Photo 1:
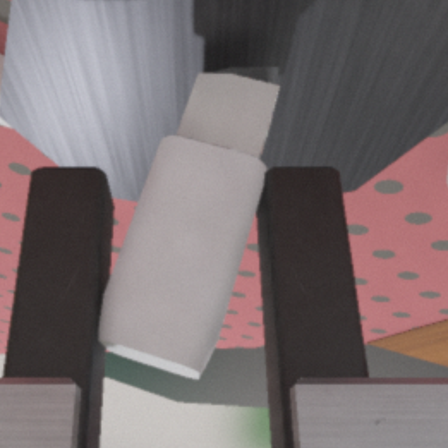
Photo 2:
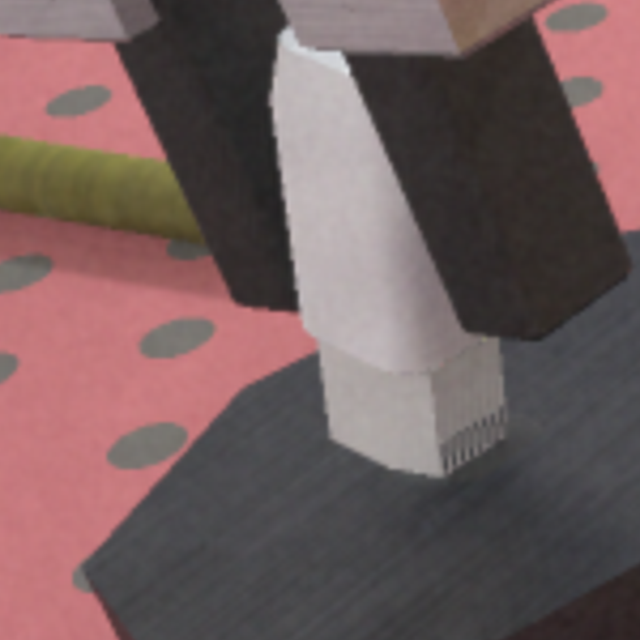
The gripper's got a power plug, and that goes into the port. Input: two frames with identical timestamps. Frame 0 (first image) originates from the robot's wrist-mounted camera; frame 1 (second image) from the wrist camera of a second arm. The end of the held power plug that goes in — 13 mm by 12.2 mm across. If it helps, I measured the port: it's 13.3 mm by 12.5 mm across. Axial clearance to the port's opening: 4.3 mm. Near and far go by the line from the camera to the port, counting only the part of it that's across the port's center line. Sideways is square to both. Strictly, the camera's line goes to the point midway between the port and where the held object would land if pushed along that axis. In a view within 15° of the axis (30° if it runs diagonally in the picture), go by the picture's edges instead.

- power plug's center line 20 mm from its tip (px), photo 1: x=201, y=203
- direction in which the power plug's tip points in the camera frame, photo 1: [0.30, -0.90, 0.33]
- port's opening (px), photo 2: x=470, y=447
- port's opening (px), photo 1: x=236, y=92
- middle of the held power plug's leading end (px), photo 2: x=427, y=434
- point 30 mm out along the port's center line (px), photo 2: x=354, y=185
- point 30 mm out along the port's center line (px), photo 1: x=244, y=249
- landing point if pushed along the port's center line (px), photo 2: x=443, y=471
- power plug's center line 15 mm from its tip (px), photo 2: x=412, y=306
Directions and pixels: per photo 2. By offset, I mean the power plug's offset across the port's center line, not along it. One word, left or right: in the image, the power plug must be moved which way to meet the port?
right
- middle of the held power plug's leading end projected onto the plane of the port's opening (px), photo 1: x=235, y=76
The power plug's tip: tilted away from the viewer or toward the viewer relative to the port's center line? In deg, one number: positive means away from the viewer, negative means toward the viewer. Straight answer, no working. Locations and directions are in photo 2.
+12
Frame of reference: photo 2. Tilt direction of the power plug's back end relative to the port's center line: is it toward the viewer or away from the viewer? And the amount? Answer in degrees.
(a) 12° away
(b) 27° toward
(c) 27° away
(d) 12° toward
d
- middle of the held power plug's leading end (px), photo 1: x=236, y=97
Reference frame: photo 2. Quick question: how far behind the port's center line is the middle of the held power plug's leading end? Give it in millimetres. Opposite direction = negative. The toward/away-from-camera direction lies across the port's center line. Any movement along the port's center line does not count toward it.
-2.5
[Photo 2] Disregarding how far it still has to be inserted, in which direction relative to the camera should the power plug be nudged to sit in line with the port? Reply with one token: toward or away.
away
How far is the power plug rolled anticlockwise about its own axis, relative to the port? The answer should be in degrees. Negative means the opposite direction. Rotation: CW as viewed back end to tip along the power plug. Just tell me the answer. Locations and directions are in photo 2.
-1
